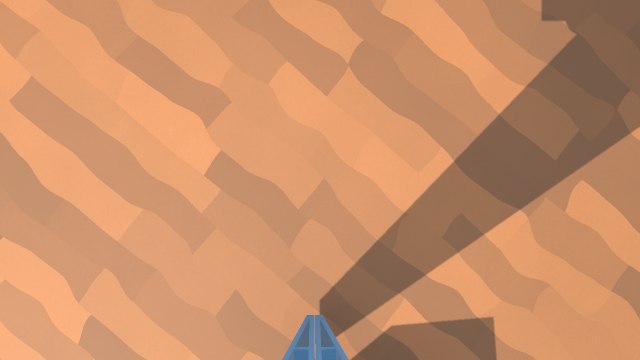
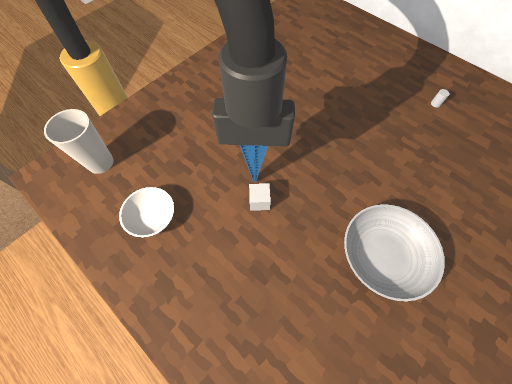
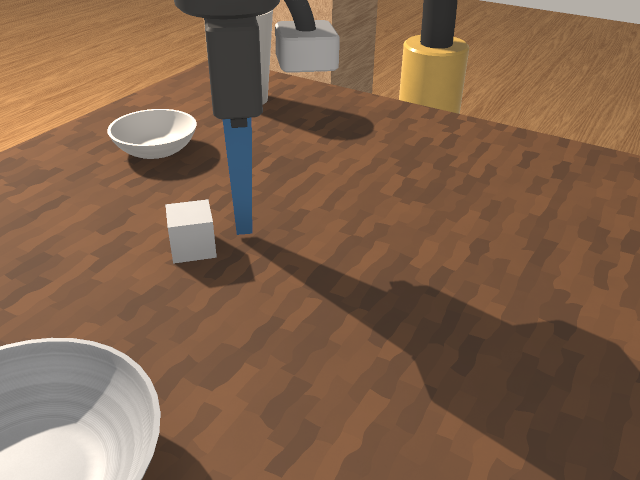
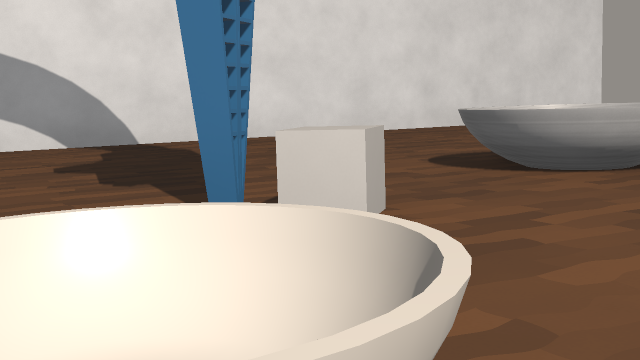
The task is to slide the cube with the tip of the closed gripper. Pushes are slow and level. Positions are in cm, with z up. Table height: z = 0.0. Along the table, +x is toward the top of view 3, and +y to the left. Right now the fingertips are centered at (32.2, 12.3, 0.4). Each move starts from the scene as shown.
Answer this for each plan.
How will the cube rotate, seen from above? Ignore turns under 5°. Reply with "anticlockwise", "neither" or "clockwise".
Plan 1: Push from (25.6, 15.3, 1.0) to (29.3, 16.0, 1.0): neither
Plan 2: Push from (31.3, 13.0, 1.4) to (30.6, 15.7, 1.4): neither
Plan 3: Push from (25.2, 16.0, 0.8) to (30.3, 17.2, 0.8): clockwise
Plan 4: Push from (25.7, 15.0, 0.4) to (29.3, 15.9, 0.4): neither
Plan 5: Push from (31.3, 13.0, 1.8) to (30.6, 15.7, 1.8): neither
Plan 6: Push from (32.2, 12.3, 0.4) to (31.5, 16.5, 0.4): anticlockwise
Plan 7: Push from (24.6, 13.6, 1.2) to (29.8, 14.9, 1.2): anticlockwise
